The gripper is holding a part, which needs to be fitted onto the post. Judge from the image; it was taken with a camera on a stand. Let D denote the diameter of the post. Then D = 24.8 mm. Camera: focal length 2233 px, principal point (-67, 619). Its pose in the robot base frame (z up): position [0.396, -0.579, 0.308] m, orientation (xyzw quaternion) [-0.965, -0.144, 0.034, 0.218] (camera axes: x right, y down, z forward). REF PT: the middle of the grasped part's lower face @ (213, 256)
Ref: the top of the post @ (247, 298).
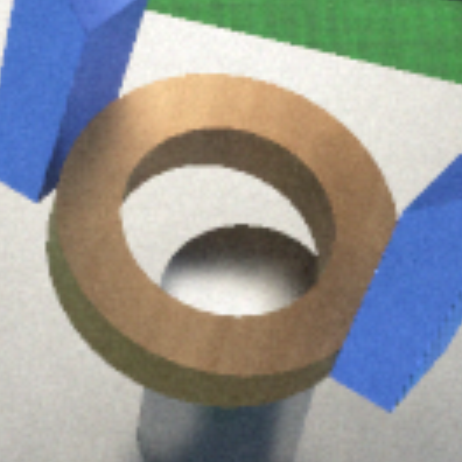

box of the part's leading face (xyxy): [46, 112, 378, 408]
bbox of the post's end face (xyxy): [159, 225, 336, 373]
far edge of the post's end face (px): (261, 226)
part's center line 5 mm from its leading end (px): (221, 237)
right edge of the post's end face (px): (335, 314)
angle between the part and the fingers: 20°
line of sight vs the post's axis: 34°
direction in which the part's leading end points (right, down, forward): [-0.10, 0.37, 0.93]
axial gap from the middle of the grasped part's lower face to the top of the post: 0.45 cm
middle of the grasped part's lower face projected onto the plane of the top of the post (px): (210, 274)
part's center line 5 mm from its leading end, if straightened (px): (217, 234)

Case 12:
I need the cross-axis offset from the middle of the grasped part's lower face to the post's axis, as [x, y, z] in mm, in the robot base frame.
[5.9, -2.3, 0.0]

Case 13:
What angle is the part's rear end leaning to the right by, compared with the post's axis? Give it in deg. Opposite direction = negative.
6

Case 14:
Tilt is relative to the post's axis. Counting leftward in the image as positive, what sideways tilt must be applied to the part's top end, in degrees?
6°

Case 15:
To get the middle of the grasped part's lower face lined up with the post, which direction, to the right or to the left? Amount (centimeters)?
right, 0.57 cm

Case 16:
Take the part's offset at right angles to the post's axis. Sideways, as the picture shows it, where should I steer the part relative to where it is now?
Further right

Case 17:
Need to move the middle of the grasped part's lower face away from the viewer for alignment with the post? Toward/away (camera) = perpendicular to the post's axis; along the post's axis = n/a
no

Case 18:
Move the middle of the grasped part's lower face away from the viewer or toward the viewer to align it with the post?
toward

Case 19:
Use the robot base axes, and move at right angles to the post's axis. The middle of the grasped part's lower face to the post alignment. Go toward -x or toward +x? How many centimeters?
+x, 0.59 cm

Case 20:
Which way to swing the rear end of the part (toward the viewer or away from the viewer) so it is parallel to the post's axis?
away

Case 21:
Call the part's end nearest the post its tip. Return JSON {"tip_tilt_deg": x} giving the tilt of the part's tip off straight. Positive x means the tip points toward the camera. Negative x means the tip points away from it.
{"tip_tilt_deg": -3}

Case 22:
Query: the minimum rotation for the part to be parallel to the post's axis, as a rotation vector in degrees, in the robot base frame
[-2, -7, 0]
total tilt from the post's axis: 7°
